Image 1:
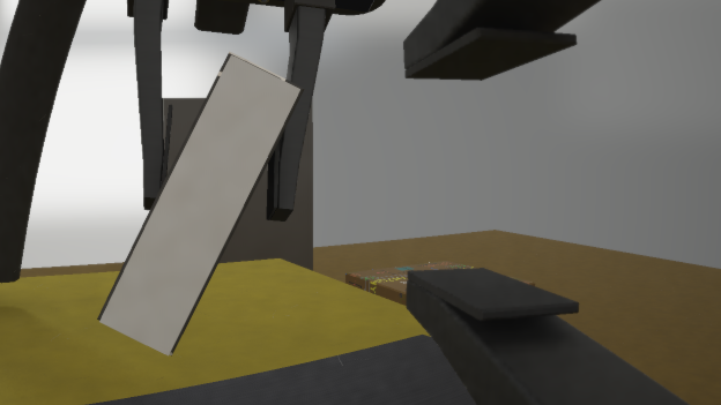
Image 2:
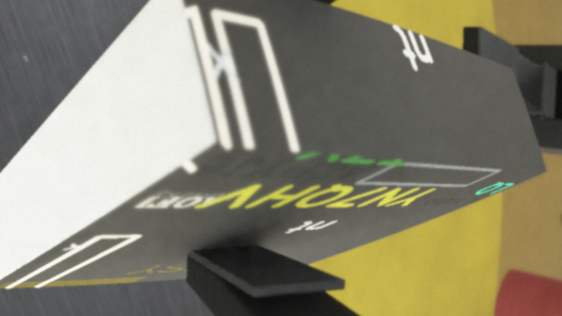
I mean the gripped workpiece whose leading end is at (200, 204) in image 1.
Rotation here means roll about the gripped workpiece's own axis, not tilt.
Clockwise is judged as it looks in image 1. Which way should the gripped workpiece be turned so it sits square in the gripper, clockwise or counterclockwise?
Counterclockwise

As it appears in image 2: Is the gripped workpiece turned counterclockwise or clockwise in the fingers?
Counterclockwise
